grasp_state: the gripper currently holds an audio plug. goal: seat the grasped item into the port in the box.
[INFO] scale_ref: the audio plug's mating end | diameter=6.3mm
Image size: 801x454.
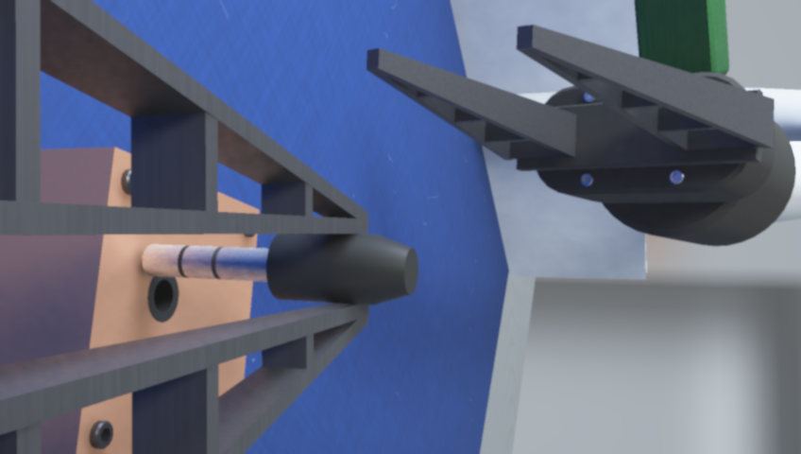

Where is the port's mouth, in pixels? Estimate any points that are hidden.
[163, 295]

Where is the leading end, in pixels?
[148, 260]

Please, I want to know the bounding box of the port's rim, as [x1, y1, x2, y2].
[153, 279, 173, 312]

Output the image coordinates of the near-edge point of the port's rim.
[153, 295]

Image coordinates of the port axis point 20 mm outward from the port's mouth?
[249, 298]

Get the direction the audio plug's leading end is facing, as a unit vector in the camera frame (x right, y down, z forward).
[-0.95, -0.02, 0.32]

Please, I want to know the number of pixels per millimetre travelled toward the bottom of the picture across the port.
4.8

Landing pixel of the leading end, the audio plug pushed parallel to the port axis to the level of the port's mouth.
[147, 260]

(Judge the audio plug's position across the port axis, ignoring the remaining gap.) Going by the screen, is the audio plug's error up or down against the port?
The error is up on the screen.

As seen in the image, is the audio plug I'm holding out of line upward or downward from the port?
upward

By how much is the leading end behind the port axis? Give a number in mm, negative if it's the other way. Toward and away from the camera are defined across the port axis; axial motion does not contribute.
-6.2

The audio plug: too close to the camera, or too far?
Too close

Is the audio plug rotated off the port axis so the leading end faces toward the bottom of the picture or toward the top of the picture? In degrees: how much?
Up, 1°

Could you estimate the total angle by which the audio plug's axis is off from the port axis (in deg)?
1°
